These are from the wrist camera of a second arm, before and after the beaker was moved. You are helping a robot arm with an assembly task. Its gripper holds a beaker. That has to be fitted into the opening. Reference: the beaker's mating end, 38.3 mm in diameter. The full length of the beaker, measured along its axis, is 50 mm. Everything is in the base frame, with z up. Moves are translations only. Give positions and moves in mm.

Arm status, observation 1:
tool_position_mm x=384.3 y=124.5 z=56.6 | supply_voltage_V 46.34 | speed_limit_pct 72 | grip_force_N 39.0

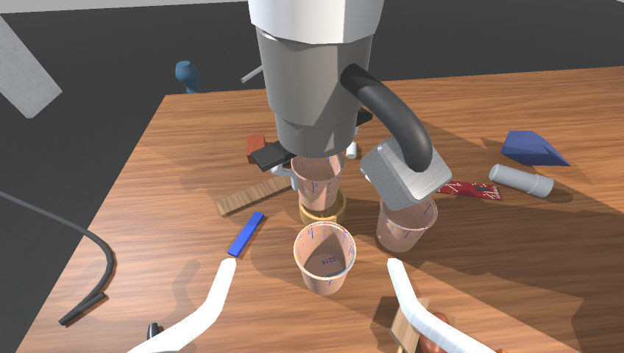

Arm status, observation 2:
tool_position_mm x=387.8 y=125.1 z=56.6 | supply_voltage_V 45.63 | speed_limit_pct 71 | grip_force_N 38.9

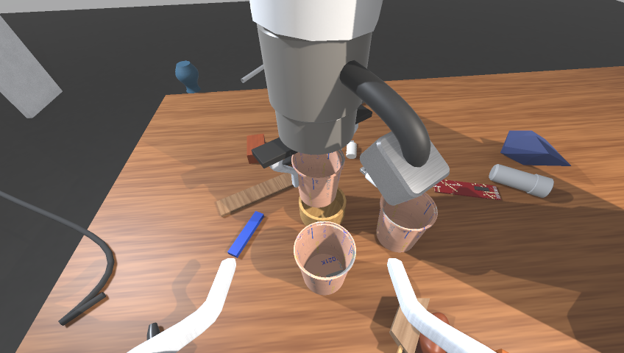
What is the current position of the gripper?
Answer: x=387.8 y=125.1 z=56.6
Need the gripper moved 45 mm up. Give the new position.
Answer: x=387.8 y=125.1 z=101.6
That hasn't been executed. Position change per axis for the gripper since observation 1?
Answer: x=3.5 y=0.6 z=0.0
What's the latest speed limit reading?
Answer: 71%
